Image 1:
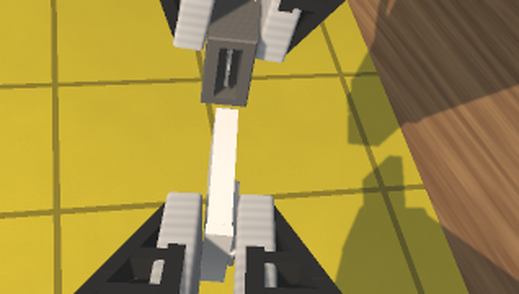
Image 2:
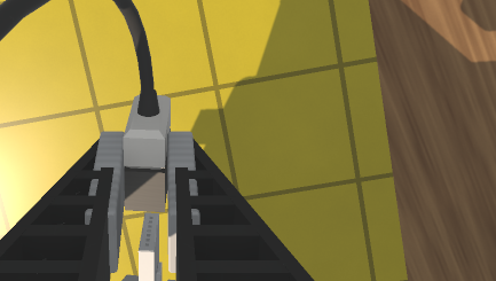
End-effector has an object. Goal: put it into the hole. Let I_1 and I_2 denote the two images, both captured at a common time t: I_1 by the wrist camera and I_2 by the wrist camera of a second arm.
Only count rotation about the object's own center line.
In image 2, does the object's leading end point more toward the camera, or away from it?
Toward

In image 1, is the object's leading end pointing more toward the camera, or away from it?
Away

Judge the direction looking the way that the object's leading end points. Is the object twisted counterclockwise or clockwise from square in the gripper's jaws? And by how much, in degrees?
5 deg clockwise
